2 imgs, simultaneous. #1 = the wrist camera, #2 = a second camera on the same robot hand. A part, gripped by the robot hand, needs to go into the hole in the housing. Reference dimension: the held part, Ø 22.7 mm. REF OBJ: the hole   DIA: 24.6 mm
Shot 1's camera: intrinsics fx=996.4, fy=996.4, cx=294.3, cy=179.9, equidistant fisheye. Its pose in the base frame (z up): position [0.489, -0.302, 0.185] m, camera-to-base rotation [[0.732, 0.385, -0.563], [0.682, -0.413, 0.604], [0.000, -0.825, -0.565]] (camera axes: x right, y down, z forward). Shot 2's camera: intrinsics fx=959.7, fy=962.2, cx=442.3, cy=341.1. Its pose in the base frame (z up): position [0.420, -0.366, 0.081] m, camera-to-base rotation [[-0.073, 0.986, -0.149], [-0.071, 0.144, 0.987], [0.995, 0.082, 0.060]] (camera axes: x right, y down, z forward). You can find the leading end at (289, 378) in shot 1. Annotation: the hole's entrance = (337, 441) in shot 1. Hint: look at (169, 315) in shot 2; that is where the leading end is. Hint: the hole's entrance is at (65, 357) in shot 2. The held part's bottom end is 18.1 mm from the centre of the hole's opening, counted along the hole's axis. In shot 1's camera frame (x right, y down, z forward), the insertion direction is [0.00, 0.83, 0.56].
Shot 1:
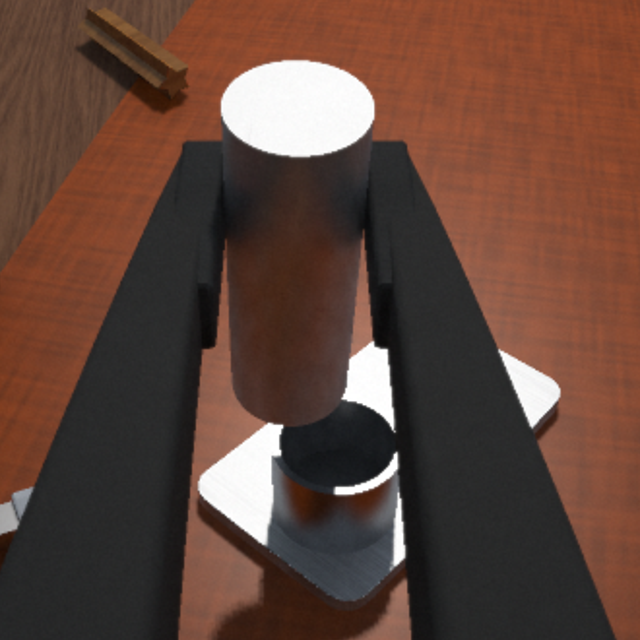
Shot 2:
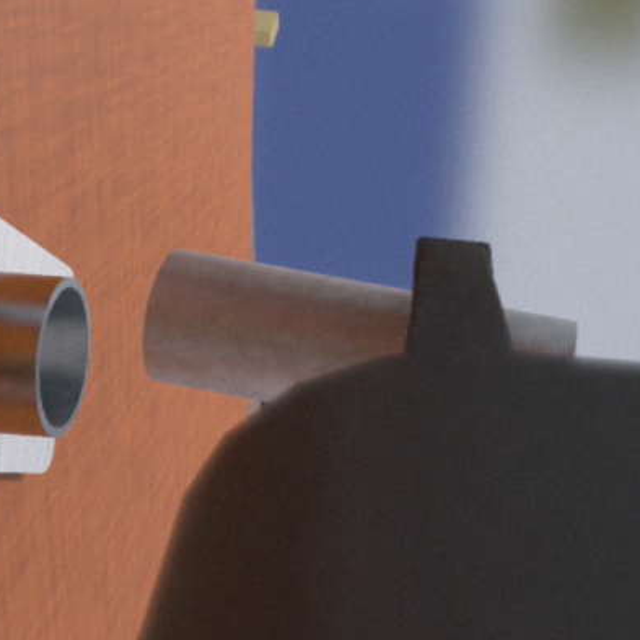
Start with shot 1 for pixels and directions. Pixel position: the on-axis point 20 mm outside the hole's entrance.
(340, 375)
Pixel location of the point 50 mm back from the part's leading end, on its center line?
(295, 193)
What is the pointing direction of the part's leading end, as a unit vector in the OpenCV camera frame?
[-0.02, 0.74, 0.68]
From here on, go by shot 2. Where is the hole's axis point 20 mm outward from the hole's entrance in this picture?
(182, 366)
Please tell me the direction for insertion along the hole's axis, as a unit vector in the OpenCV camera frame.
[-0.99, -0.08, -0.06]
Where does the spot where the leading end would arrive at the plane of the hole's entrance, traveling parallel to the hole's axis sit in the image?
(60, 306)
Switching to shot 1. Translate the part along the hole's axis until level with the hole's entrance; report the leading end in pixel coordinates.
(289, 438)
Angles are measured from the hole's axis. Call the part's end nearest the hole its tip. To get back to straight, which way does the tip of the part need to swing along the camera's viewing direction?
Toward the camera
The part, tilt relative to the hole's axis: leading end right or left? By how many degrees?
left, 1 degree
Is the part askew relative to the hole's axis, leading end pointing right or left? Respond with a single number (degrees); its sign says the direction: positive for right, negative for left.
-1
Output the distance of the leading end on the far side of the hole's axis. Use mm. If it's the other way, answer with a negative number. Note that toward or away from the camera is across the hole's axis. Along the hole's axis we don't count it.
0.7
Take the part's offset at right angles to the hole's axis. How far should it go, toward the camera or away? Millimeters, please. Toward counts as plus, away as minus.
+0.7 mm
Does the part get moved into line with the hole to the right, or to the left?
right
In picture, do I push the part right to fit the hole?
Yes
